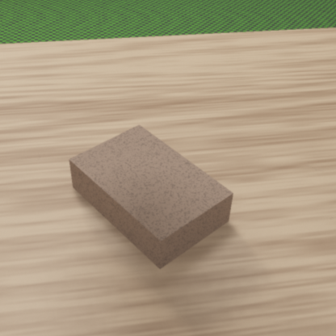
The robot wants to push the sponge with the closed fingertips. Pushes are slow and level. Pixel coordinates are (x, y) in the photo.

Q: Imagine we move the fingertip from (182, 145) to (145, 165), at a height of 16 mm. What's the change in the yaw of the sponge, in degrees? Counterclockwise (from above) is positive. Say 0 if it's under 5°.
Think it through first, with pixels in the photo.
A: In the photo, it goes mostly left.
The center of mass is at (148, 190).
The push's line passes above the center of mass.
Pushing left, above the center of mass, turns it counterclockwise.
Answer: 23
